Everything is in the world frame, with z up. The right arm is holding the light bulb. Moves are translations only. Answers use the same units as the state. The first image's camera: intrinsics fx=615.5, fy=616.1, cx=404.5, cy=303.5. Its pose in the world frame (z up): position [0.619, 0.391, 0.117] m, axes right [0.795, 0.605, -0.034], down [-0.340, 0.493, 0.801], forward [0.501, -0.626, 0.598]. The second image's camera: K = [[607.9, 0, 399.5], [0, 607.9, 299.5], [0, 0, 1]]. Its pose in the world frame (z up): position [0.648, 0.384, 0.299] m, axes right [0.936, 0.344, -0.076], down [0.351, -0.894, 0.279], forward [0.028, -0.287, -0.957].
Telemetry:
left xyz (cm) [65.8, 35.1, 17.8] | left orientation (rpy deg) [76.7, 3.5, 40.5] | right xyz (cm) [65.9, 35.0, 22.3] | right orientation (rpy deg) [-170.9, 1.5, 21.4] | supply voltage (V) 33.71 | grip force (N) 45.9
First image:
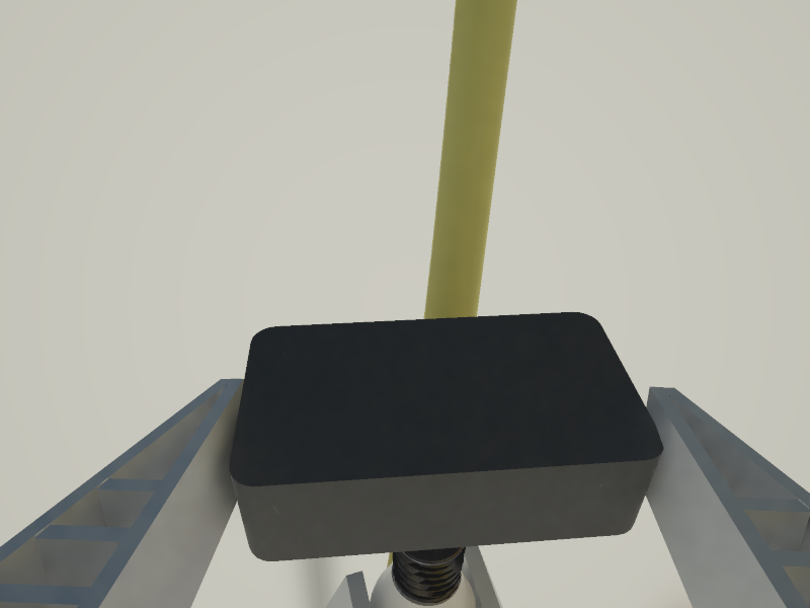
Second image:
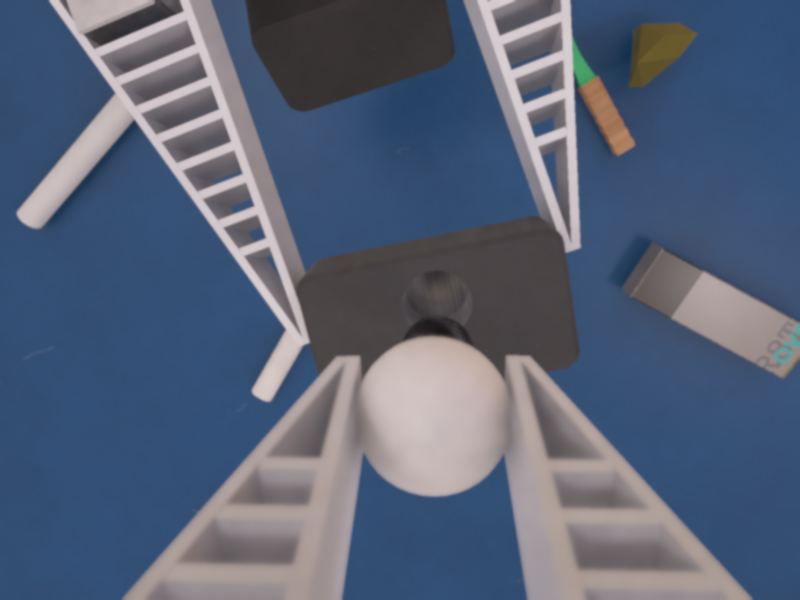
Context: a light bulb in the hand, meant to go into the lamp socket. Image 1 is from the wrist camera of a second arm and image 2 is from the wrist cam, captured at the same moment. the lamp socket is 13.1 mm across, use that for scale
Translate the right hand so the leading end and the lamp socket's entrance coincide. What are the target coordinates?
[65.8, 35.3, 20.8]
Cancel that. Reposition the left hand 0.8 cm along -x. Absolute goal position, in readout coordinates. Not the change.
[65.0, 35.1, 17.8]
